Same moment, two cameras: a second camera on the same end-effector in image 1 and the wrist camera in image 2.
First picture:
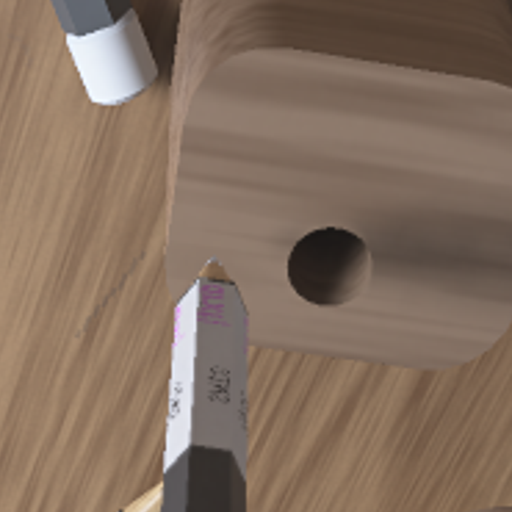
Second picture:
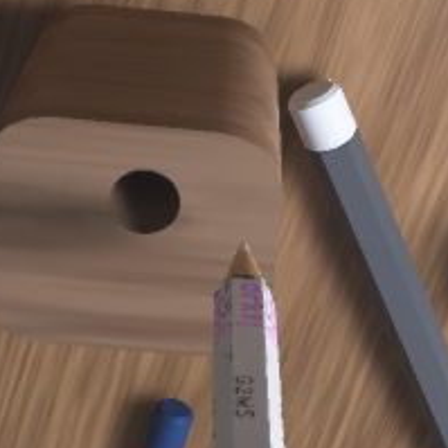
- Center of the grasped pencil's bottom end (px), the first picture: [214, 259]
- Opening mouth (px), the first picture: [329, 267]
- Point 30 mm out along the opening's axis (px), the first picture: [343, 390]
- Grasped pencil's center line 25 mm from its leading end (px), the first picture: [210, 352]
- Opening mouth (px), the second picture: [144, 202]
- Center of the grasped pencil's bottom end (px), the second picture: [242, 244]
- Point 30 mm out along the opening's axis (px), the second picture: [125, 308]
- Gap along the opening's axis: 7 mm
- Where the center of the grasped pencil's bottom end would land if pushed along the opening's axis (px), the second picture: [243, 223]
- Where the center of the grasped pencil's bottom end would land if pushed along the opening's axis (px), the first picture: [214, 234]
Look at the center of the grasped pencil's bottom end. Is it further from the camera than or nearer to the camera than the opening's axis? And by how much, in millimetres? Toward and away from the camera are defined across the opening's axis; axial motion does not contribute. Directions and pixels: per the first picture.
5 mm nearer
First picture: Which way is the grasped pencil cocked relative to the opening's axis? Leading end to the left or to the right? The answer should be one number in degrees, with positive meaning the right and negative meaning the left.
1.0
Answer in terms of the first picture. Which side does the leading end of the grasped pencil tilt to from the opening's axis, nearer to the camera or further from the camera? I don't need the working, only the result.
Further
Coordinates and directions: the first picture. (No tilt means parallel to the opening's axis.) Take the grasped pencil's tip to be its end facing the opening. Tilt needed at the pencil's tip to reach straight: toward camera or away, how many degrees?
Toward, 3.3°
